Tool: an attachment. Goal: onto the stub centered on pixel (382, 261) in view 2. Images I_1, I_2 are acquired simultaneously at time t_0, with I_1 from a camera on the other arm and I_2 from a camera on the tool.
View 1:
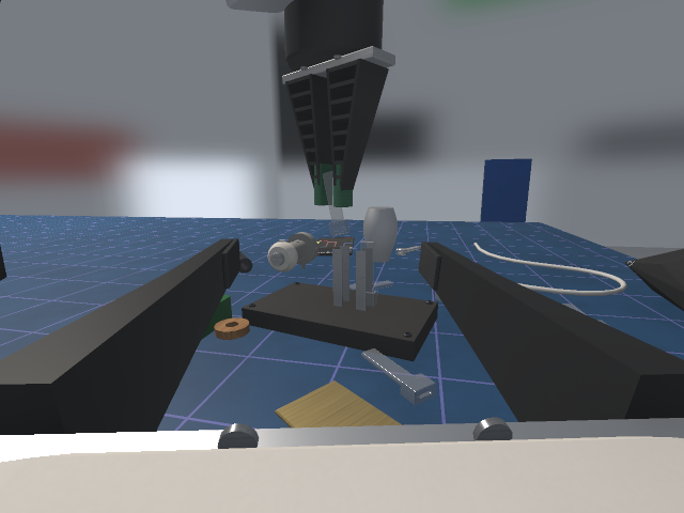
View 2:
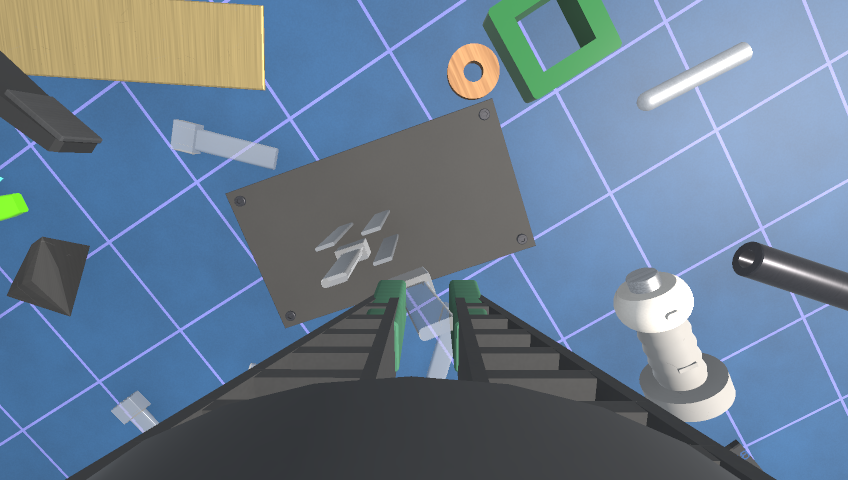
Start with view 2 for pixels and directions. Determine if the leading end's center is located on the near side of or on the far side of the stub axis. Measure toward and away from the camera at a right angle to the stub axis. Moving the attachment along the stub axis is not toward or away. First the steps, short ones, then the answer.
View 2: leading end at [408, 282], stub at [382, 261]
View 1: leading end at [340, 233], stub at [344, 246]
Let g be the gap along the axis, d the offset away from view 2's camera, and s the offset to the right in view 2
s ≈ 11.0 mm
In view 2 it looks 4.0 mm out along the axis: 0.28 g + 0.95 d - 0.12 s = 4.0
In view 1 it looks 9.4 mm out along the axis: 0.98 g + 0.1 d + 0.16 s = 9.4
Solving: g = 7.4 mm, d = 3.4 mm
Answer: far side
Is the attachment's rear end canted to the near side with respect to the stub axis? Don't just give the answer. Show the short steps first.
Leading end at [408, 282]
30 mm back along its center line: [425, 307]
If it were straight, that would be at [405, 315]
The difference has a component of 10.6 px to the near side
At about 3.29 px/mm, that's 10.6 / 3.29 = 3.2 mm
Its rear end leans asin(3.2 / 30) = 6° that way, so its leading end points to the far side
Answer: yes
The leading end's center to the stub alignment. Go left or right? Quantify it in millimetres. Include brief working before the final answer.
Leading end at [408, 282], stub at [382, 261]
Gap along the axis ≈ 7.5 mm
Pushed straight on, it lands at [409, 276]
Its miss has a component of 29.5 px right
Scale that way ≈ 2.69 px/mm
Offset = 29.5 / 2.69 = 11.0 mm
Answer: left, 11.0 mm
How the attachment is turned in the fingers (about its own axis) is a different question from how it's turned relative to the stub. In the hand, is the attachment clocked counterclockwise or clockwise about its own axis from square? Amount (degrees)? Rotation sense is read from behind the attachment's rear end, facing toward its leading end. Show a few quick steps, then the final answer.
Across its leading end, its midline runs from [390, 289] to [426, 275]
Square in the fingers, that would run from [389, 283] to [427, 281]
So it's rolled about 18° counterclockwise
Answer: counterclockwise, 18°
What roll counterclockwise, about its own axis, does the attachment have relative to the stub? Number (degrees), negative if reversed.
-1
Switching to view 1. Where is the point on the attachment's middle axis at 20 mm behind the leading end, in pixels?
[335, 208]
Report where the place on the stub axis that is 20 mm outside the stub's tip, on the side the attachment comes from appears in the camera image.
[344, 219]
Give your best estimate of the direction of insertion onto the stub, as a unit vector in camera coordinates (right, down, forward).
[0.01, 0.98, 0.22]
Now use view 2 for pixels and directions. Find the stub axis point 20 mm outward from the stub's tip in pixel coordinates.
[376, 277]
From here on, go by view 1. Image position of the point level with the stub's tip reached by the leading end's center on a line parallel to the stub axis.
[340, 243]
